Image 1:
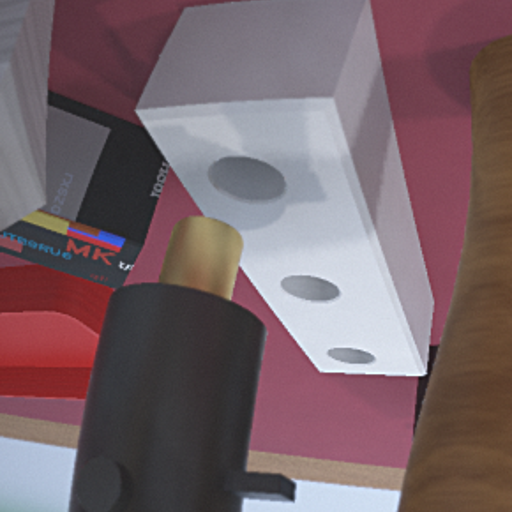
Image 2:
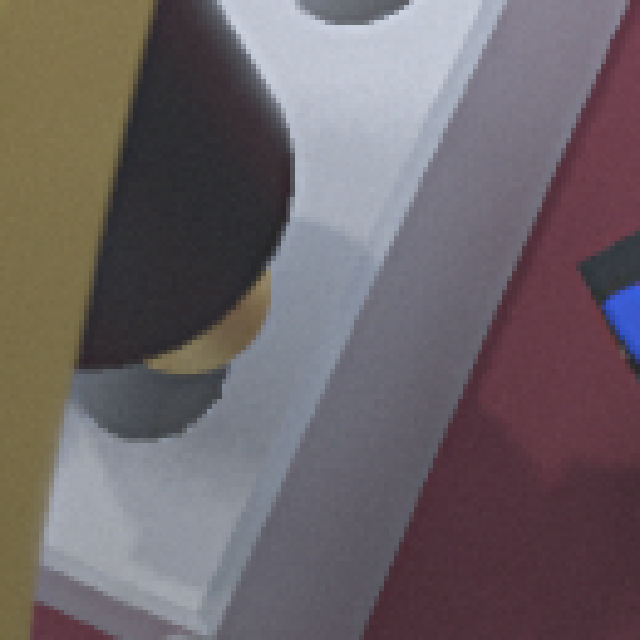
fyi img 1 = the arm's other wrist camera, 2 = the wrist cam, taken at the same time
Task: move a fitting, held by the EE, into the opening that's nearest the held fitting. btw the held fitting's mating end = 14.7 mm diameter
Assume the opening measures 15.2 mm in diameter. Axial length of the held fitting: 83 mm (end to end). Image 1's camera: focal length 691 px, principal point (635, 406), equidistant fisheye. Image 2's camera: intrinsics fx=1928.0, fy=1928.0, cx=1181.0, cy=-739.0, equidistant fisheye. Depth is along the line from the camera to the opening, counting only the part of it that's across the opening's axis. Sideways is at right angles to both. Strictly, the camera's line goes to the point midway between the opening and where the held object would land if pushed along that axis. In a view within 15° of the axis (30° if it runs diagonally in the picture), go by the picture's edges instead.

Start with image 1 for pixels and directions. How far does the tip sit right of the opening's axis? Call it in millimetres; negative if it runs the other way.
-4
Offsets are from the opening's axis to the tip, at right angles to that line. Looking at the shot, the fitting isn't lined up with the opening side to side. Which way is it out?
Left
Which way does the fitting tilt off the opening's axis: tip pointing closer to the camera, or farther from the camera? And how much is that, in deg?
0°
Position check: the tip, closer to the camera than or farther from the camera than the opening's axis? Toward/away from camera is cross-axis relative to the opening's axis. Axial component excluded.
farther
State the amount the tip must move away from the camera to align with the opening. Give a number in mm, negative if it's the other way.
-7
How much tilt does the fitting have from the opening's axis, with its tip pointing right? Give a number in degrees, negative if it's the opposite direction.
0
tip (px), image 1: (208, 235)
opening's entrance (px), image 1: (247, 181)
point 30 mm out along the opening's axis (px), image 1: (209, 329)
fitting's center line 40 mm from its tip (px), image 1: (164, 443)
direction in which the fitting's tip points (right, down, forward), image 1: [0.00, -0.96, 0.29]
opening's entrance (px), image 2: (147, 361)
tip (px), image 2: (193, 300)
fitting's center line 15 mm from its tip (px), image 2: (121, 208)
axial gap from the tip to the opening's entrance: 9 mm
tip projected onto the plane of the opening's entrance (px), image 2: (234, 350)
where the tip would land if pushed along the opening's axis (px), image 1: (220, 193)
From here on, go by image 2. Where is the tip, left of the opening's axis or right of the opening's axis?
right
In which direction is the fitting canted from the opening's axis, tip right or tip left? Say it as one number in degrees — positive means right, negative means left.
0
